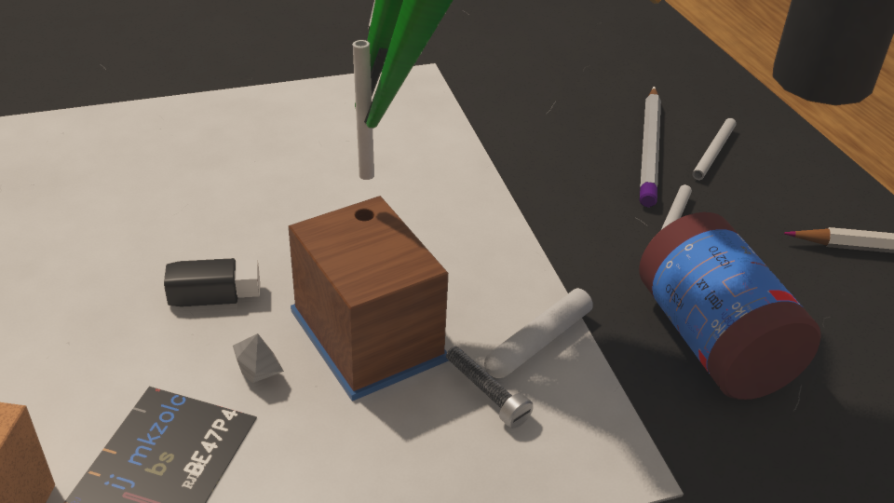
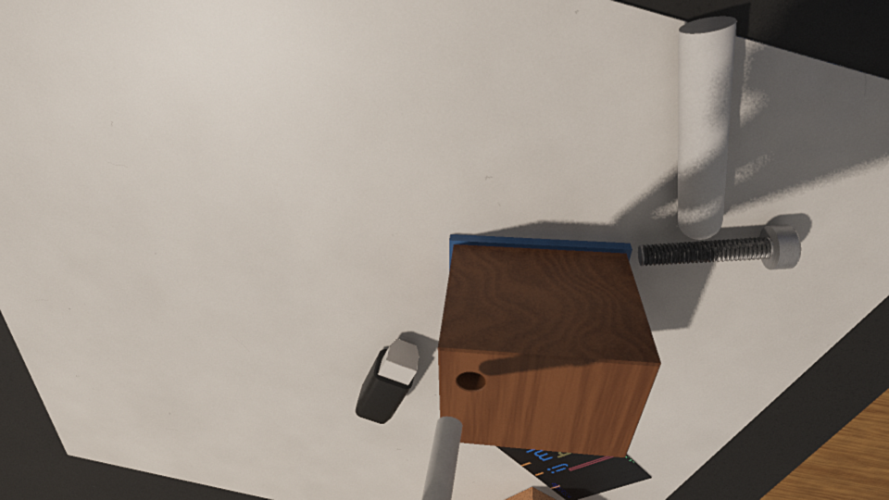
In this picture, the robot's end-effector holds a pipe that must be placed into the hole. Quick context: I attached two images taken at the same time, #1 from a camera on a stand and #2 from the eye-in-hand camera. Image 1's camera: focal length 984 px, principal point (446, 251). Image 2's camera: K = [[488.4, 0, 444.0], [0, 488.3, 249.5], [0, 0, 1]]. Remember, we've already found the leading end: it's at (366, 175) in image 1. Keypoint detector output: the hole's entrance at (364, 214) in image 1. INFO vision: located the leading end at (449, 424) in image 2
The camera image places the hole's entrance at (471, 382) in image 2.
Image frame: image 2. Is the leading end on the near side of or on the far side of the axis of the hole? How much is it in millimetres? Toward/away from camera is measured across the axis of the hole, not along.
3.9 mm to the near side
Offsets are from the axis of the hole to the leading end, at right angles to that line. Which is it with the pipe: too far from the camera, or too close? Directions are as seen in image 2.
Too close to the camera, 3.9 mm.
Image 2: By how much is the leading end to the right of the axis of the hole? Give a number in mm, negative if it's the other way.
-5.1
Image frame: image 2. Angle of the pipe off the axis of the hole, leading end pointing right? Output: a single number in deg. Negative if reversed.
3
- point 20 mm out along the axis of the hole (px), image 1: (363, 180)
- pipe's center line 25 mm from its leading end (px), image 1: (364, 128)
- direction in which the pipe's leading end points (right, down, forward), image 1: [-0.01, 0.79, 0.61]
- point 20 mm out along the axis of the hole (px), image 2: (466, 440)
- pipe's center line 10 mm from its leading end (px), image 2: (443, 457)
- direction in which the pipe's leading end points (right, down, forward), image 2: [0.16, -0.59, 0.79]
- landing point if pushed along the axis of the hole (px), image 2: (455, 372)
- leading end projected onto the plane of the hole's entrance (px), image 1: (367, 206)
